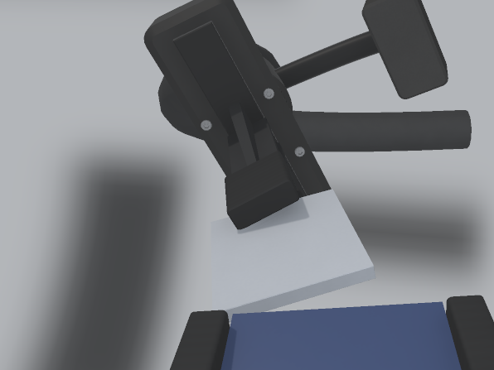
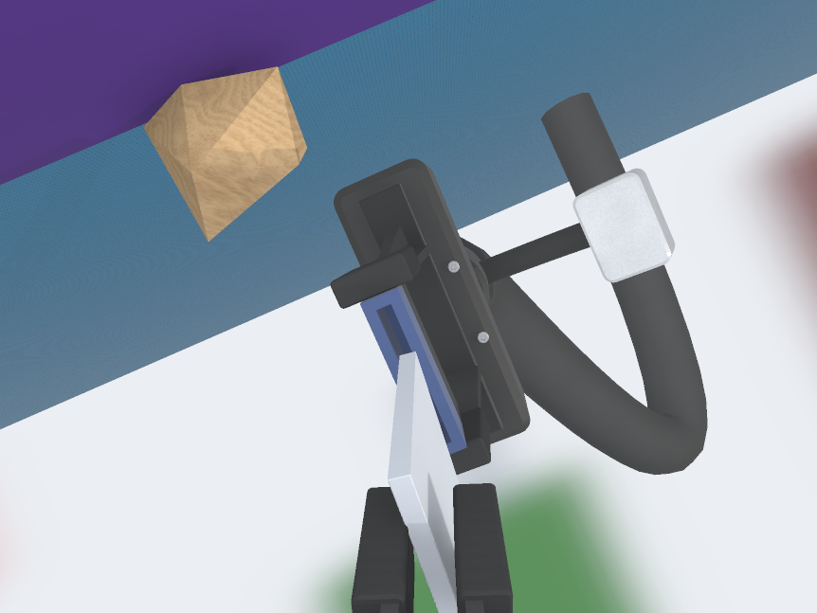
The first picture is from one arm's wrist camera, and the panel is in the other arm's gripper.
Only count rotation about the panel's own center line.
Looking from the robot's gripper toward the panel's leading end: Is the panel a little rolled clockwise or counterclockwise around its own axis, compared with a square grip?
counterclockwise
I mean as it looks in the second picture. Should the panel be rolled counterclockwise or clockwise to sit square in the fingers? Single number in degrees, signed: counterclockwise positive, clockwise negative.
-13.9
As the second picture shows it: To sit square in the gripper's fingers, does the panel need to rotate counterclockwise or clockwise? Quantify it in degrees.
clockwise, 13.9°
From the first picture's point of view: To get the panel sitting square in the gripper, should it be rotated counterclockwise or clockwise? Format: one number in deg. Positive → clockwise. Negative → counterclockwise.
-13.9
